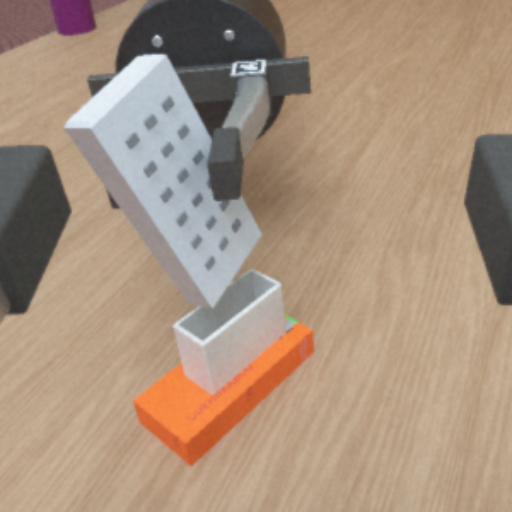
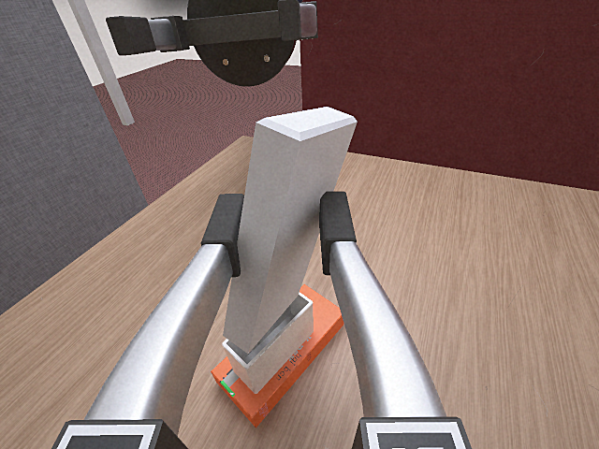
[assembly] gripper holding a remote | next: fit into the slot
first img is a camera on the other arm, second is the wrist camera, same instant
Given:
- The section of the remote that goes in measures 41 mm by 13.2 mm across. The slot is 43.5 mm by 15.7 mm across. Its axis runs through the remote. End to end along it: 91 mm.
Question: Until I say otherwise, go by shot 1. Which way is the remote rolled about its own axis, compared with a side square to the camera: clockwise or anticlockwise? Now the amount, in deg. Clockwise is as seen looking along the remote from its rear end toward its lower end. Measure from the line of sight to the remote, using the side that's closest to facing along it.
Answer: Anticlockwise, 36 deg
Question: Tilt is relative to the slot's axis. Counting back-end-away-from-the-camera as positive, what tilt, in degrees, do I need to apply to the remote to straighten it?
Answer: 4 degrees
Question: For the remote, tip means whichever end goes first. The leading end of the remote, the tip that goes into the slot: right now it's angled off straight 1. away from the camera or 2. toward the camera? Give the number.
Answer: 1
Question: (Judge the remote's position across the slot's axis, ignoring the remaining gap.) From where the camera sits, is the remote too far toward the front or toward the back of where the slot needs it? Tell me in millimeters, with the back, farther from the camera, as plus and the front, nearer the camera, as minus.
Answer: +5.1 mm
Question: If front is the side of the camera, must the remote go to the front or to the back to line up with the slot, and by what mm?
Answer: To the front, 5.1 mm.
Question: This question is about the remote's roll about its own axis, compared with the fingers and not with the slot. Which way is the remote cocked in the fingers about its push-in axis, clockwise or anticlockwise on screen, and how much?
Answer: clockwise, 30°
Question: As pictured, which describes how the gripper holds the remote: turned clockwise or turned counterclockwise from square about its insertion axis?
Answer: It's held turned clockwise from square.
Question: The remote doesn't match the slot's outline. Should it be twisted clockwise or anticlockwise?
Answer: clockwise
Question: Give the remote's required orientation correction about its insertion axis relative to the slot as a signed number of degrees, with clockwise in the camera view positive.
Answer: 11°
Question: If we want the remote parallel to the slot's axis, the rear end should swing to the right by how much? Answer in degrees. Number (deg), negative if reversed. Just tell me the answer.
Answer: +17
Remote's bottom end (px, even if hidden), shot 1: (227, 270)
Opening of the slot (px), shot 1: (228, 303)
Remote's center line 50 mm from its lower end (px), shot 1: (172, 180)
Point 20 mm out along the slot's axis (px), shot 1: (222, 266)
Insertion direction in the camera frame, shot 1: [0.06, 0.84, 0.53]
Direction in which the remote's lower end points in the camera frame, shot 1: [0.34, 0.73, 0.60]
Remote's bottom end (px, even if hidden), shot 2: (263, 315)
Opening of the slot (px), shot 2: (269, 321)
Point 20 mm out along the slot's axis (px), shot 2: (264, 297)
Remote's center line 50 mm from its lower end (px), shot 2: (286, 228)
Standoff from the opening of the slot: 13.9 mm
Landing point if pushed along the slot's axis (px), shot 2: (267, 331)
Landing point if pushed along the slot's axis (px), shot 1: (231, 295)
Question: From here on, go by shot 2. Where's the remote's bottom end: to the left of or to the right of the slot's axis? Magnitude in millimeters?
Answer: Left, 2.1 mm
